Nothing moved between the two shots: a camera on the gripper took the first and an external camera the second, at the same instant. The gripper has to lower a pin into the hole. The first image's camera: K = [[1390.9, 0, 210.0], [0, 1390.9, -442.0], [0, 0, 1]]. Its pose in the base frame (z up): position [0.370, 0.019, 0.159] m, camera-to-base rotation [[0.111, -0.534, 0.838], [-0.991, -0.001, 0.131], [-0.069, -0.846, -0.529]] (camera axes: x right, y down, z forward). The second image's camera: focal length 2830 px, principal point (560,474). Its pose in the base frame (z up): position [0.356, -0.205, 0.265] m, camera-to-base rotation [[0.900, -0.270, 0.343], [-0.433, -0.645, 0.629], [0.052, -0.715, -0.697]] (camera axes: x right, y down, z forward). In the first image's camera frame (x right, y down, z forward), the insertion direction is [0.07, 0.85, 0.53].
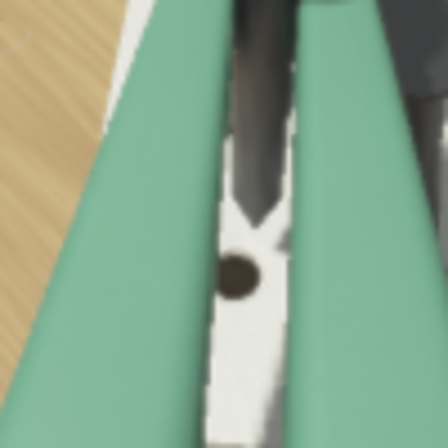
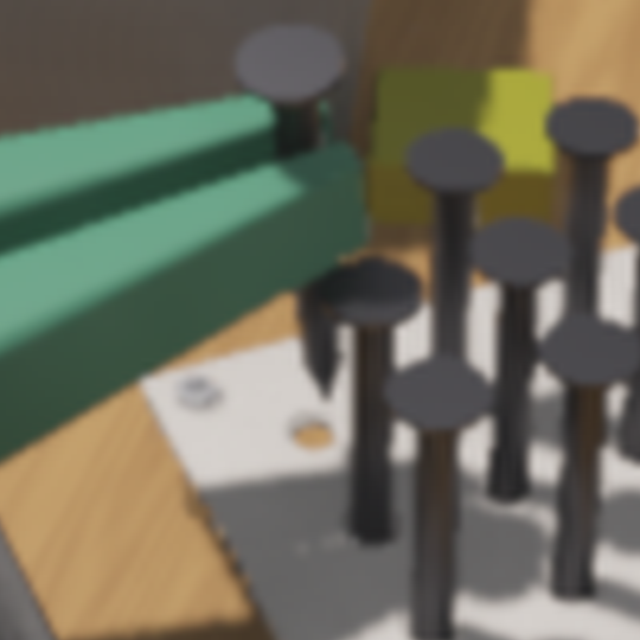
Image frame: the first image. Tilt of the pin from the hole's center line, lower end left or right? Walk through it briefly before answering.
Lower end at (255,226)
30 mm back along its center line: (263,63)
If it were straight, that would be at (237,30)
The difference has a component of 22.3 px right
At about 11.18 px/mm, that's 22.3 / 11.18 = 2.0 mm
Its tail end leans asin(2.0 / 30) = 4° that way, so its lower end points left
=> Left

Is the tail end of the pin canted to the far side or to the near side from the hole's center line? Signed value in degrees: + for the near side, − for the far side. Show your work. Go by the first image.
Lower end at (255,226)
30 mm back along its center line: (263,63)
If it were straight, that would be at (237,30)
The difference has a component of 33.5 px to the near side
At about 9.26 px/mm, that's 33.5 / 9.26 = 3.6 mm
Its tail end leans asin(3.6 / 30) = 7° that way, so its lower end points to the far side
=> 7
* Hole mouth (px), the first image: (234,268)
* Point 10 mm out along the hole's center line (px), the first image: (228,211)
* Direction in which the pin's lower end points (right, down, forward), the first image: [-0.01, 0.78, 0.63]
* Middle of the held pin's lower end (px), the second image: (327,402)
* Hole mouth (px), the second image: (315,429)
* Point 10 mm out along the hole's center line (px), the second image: (314,370)
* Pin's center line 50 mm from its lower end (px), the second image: (294,108)
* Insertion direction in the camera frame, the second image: [-0.05, 0.71, 0.70]
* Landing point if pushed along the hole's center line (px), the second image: (327,439)
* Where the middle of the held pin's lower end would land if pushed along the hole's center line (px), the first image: (258,263)

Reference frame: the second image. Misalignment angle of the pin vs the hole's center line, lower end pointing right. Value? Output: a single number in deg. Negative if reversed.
4

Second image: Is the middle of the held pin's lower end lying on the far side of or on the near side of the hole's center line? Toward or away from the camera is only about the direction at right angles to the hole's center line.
Near side
